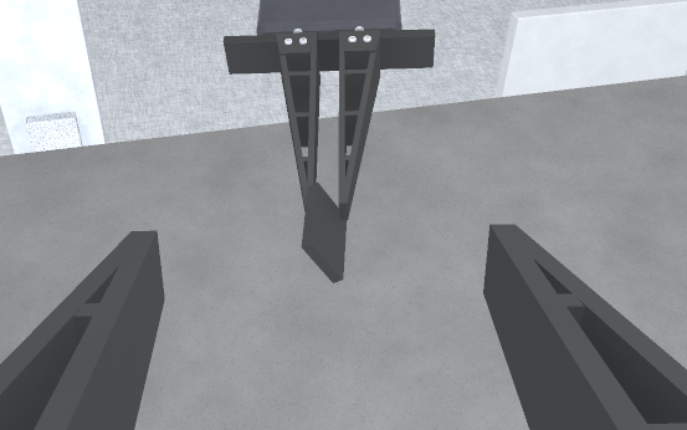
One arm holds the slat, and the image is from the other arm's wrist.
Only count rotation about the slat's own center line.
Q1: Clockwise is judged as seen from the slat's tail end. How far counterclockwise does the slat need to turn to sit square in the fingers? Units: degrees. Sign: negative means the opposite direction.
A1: 28
